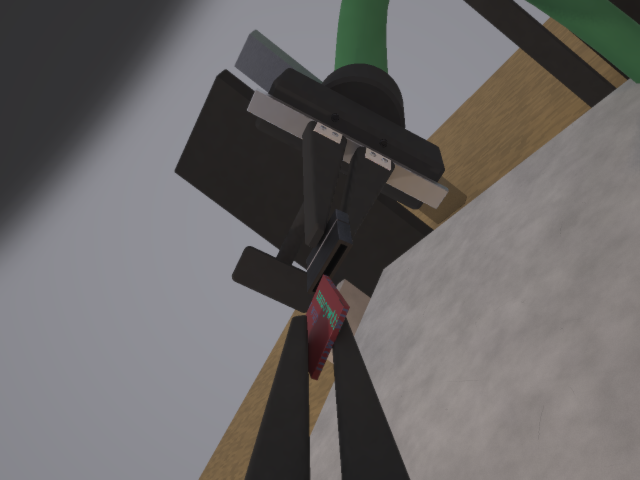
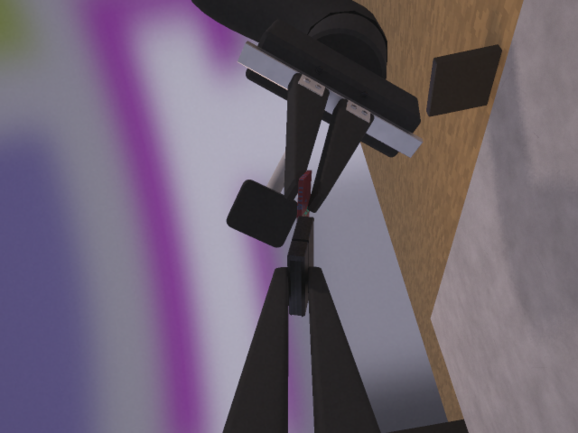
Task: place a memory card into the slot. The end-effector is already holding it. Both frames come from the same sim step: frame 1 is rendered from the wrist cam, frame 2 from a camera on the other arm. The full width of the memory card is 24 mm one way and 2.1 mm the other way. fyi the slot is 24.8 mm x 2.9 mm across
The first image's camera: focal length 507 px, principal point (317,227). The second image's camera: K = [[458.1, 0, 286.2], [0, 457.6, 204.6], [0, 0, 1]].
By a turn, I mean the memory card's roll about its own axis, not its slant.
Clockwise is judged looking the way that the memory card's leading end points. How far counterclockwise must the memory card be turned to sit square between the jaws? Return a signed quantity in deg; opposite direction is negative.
26

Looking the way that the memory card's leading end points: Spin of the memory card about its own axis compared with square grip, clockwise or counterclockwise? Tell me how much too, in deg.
Clockwise, 26°

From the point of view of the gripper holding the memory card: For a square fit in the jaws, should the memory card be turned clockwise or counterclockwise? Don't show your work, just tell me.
Counterclockwise

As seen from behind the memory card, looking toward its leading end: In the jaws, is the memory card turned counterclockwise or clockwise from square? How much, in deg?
Clockwise, 26°
